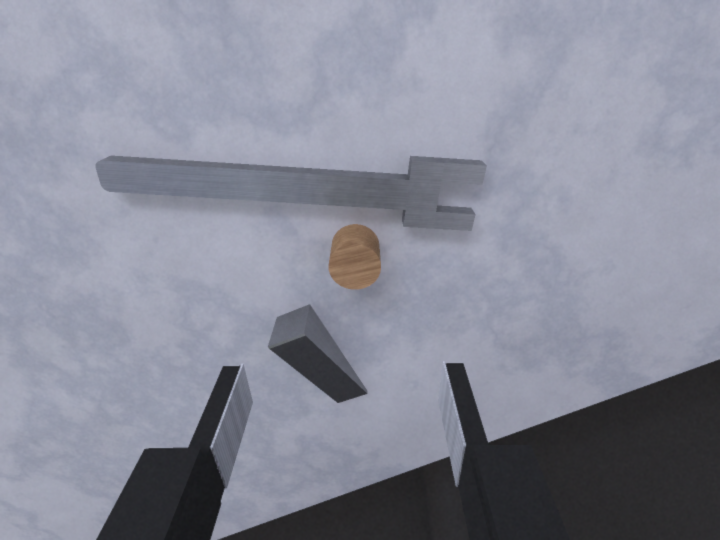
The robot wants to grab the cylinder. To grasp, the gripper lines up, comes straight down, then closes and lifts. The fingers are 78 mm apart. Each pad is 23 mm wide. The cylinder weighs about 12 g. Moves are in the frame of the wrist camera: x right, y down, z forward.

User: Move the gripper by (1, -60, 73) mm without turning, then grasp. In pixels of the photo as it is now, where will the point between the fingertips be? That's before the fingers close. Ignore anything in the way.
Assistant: (350, 246)

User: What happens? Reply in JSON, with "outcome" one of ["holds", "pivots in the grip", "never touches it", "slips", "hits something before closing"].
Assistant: {"outcome": "holds"}

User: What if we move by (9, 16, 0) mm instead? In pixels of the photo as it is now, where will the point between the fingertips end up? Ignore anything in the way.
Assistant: (365, 421)

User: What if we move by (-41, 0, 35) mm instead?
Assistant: (265, 361)

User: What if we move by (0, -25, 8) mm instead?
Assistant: (344, 319)

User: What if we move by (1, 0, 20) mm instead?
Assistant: (348, 369)

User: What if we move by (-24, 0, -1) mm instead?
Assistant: (284, 382)

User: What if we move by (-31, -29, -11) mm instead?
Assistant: (261, 315)

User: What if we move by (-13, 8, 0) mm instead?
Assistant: (311, 401)

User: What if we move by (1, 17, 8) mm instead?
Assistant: (346, 416)
